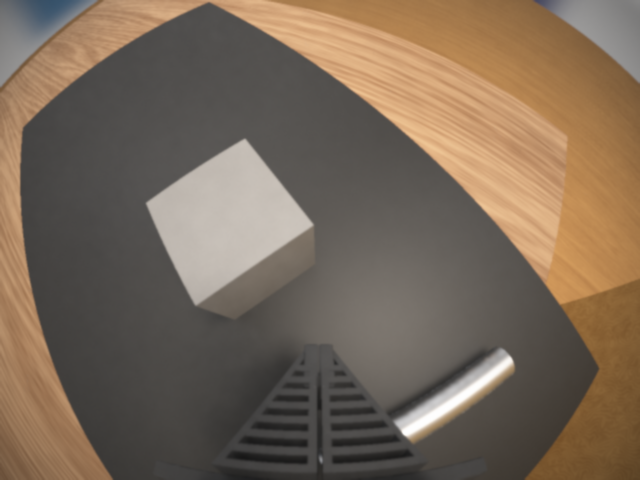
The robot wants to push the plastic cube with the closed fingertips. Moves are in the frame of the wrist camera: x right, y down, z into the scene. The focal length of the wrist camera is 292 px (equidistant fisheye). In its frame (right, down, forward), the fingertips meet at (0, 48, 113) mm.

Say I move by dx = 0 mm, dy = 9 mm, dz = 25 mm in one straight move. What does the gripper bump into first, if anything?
Nothing

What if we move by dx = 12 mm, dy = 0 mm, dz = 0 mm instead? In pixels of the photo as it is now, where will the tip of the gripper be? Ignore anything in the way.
(348, 358)

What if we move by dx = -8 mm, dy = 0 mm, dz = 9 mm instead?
(301, 350)

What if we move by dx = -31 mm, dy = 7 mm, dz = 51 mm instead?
(265, 334)

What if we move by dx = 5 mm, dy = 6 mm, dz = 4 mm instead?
(331, 368)
